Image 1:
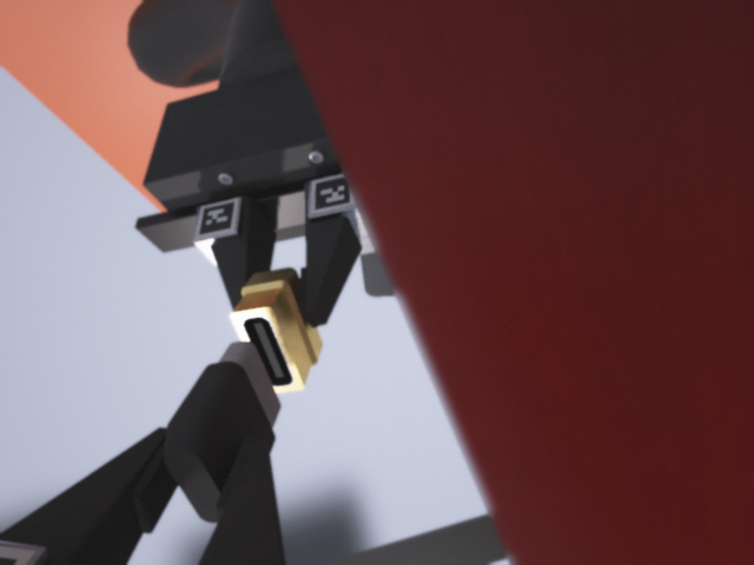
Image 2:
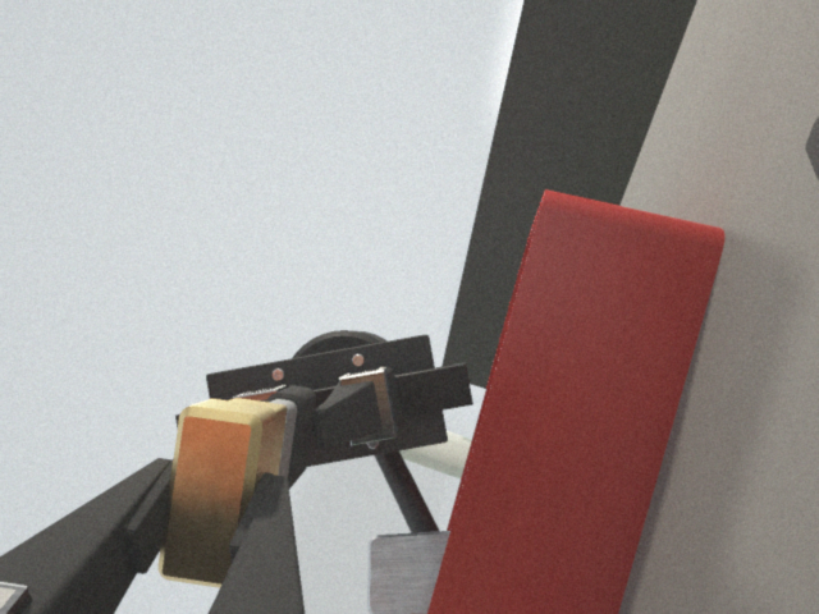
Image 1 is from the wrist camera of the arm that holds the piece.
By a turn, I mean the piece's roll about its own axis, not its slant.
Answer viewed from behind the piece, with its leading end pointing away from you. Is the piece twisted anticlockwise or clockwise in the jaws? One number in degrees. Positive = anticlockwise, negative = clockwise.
+18

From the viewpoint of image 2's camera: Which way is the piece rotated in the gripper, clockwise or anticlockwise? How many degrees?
Clockwise, 18°

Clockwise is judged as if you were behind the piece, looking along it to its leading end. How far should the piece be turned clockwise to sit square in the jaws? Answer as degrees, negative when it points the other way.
+18

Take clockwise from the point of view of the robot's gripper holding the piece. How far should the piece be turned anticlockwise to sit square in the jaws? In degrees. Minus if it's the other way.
-18
